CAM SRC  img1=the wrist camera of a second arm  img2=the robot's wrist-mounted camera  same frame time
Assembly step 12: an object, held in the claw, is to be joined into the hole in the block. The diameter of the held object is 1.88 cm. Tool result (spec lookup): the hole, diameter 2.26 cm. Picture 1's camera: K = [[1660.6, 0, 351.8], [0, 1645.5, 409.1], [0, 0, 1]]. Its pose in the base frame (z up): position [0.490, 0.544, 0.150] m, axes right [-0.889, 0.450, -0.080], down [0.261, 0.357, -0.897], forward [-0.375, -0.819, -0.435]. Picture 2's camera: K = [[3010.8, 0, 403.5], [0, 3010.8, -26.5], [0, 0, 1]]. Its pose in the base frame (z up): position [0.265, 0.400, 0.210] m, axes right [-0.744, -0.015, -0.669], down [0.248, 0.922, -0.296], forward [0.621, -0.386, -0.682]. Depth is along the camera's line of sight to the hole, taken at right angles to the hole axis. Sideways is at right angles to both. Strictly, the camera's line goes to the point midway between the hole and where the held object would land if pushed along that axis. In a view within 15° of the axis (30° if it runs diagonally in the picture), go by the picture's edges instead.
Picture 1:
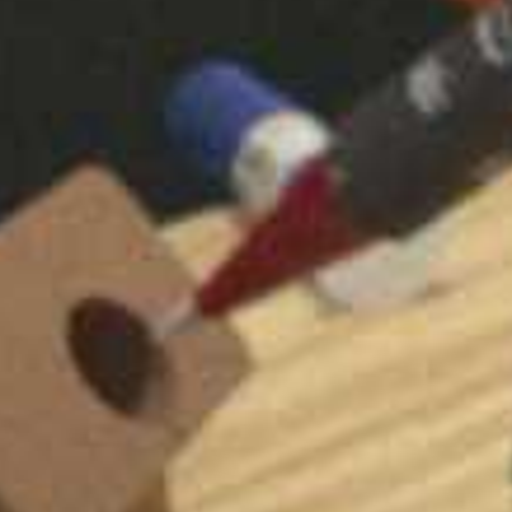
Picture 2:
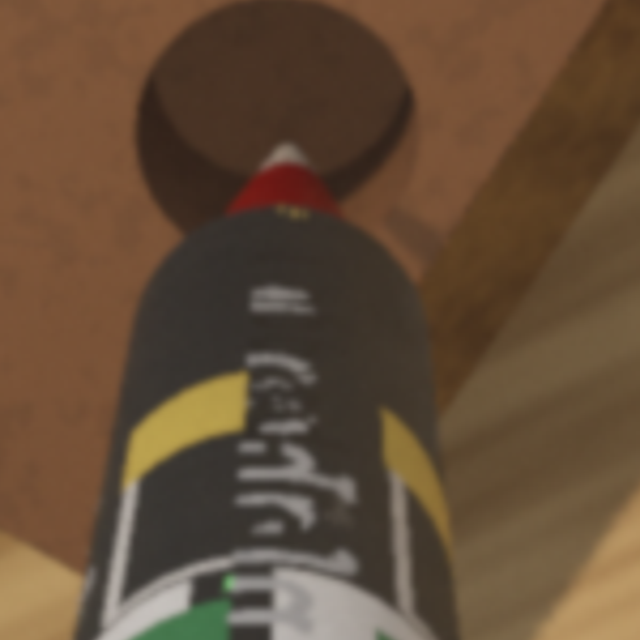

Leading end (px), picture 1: [156, 342]
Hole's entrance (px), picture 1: [123, 359]
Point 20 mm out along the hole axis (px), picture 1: [213, 294]
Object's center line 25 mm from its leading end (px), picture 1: [272, 256]
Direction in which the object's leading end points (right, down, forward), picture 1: [-0.72, 0.47, 0.51]
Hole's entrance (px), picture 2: [277, 134]
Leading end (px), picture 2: [288, 156]
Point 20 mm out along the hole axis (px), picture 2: [273, 208]
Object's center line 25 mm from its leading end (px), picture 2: [284, 256]
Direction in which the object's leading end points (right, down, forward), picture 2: [-0.03, -0.22, 0.98]
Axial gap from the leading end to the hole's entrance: 6.5 mm
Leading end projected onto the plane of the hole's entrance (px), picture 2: [289, 134]
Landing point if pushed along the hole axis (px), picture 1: [128, 362]
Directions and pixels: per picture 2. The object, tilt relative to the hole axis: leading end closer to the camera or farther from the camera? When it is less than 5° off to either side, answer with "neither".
neither
